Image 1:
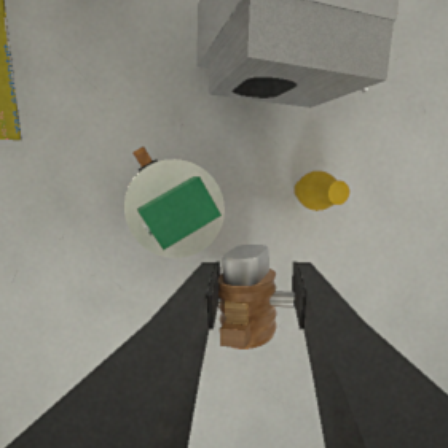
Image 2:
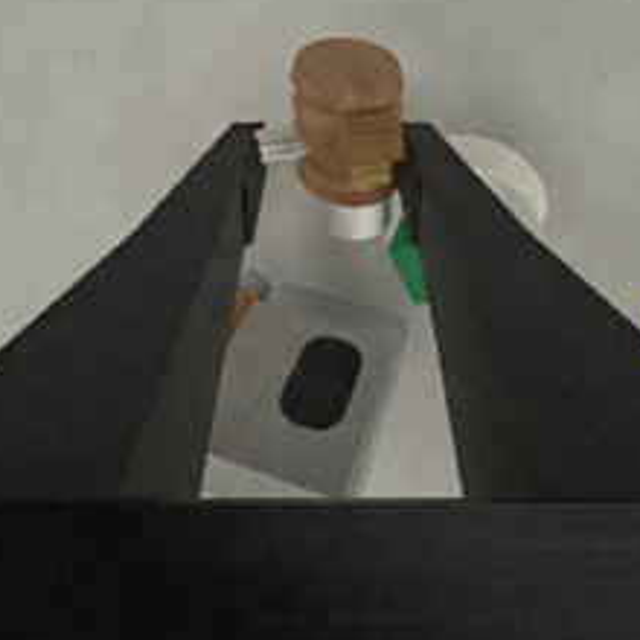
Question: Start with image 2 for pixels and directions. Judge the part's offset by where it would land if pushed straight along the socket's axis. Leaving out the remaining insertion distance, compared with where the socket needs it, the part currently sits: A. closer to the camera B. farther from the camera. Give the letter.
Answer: B
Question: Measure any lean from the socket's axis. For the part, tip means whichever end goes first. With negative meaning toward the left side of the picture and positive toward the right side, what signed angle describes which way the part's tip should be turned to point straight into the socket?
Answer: -4.6°
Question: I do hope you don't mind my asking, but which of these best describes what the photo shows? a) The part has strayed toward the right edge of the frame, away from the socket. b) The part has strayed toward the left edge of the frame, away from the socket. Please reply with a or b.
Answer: a
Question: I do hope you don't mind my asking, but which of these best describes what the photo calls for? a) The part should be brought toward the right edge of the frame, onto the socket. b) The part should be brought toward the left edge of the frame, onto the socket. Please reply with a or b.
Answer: b
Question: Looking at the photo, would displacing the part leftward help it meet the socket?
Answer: Yes
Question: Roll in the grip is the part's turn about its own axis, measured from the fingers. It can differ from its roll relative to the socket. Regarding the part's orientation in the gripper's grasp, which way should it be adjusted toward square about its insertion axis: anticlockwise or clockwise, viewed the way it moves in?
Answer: Clockwise
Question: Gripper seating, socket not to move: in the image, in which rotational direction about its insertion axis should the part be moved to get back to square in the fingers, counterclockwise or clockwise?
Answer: Clockwise
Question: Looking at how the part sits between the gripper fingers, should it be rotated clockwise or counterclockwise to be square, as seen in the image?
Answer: Clockwise
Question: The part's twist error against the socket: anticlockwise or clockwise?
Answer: The twist error is anticlockwise.
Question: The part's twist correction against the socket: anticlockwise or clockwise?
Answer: The twist correction is clockwise.
